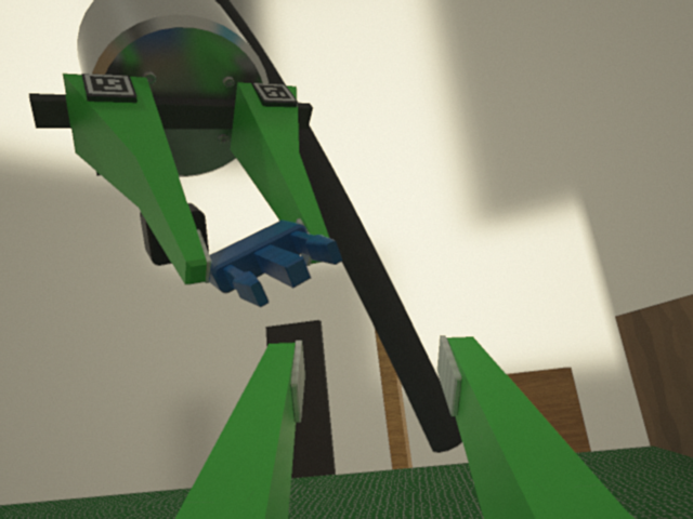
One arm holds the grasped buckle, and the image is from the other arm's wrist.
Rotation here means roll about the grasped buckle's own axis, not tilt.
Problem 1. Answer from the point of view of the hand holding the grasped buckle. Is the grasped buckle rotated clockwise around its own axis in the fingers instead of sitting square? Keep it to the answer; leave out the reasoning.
Yes
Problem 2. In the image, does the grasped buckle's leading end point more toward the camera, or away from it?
Toward
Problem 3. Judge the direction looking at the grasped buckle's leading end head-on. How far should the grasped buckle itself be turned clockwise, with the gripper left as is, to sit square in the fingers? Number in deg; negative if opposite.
19
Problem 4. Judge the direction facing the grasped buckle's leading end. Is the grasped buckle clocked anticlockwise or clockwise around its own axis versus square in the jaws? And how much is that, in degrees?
19° anticlockwise
